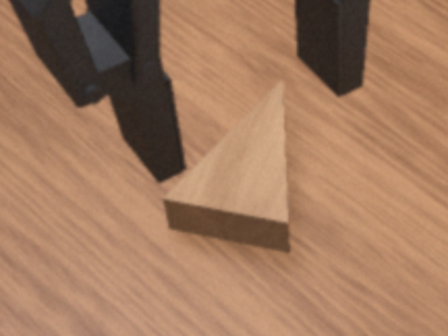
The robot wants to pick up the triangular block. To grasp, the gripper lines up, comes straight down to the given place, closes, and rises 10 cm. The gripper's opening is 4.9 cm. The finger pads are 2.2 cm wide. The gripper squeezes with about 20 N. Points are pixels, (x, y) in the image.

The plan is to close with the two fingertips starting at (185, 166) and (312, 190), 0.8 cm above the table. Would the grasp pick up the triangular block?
Yes
